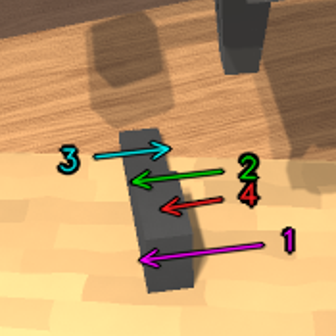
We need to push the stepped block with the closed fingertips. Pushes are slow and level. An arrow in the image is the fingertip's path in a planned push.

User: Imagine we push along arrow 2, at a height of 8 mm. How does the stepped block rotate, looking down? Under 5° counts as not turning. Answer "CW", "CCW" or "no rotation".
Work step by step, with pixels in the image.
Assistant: The push goes from (221, 171) to (133, 181).
In the image, it goes mostly left.
The center of mass is at (157, 212). Projected to the push's height, it's at (157, 223).
The push's line passes above the center of mass.
Pushing left, above the center of mass, turns it counterclockwise.
Answer: CCW
